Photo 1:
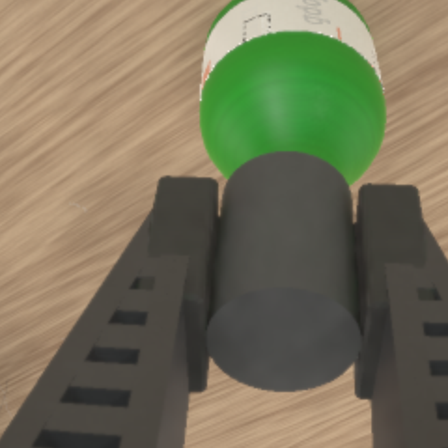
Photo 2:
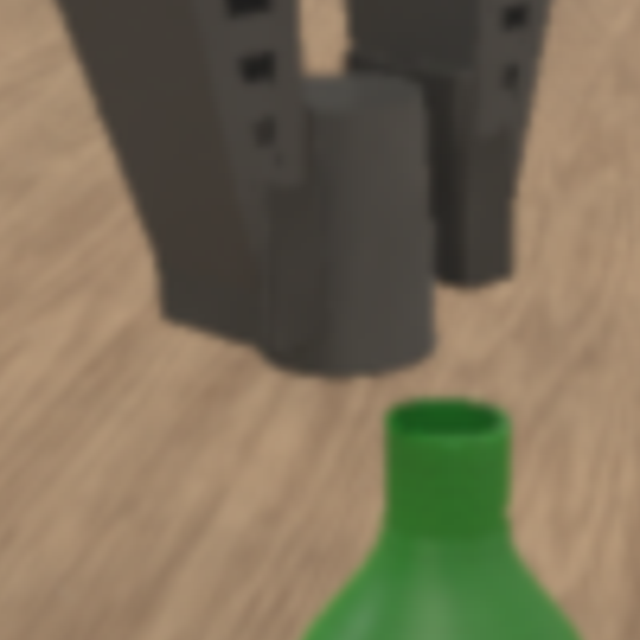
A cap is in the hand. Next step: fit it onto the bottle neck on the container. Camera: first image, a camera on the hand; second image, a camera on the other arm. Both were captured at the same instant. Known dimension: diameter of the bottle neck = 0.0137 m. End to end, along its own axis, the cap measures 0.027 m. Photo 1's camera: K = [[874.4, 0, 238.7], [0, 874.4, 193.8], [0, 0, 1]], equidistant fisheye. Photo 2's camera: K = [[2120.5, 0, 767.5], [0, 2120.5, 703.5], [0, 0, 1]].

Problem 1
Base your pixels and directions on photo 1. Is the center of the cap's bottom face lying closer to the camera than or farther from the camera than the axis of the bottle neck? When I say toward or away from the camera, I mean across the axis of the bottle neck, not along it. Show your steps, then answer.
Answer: Photo 1: leading end at (287, 203), bottle neck at (299, 242)
Photo 2: leading end at (348, 350), bottle neck at (448, 417)
Let g be the gap along the axis, d the offset away from photo 1's camera, and s the offset to the right in photo 1
s ≈ -1.6 mm
In photo 1 it looks -5.8 mm out along the axis: 0.7 g + 0.72 d + 0.01 s = -5.8
In photo 2 it looks 6.7 mm out along the axis: 0.94 g - 0.23 d + 0.27 s = 6.7
Solving: g = 4.5 mm, d = -12.4 mm
Final answer: closer

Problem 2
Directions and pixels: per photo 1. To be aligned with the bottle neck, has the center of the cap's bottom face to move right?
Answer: yes

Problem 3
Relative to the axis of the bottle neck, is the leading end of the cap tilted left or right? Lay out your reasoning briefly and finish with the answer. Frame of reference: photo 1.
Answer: Leading end at (287, 203)
20 mm back along its center line: (284, 301)
If it were straight, that would be at (291, 306)
The difference has a component of 6.3 px left
At about 7.84 px/mm, that's 6.3 / 7.84 = 0.8 mm
Its back end leans asin(0.8 / 20) = 2° that way, so its leading end points right
Final answer: right
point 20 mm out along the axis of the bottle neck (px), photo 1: (304, 340)
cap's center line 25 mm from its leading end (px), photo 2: (329, 114)
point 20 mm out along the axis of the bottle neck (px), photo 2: (450, 231)
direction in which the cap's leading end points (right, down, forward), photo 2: [-0.02, 0.88, 0.47]
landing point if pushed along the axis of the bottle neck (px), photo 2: (348, 391)
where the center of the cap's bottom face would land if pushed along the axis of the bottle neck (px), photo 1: (286, 182)
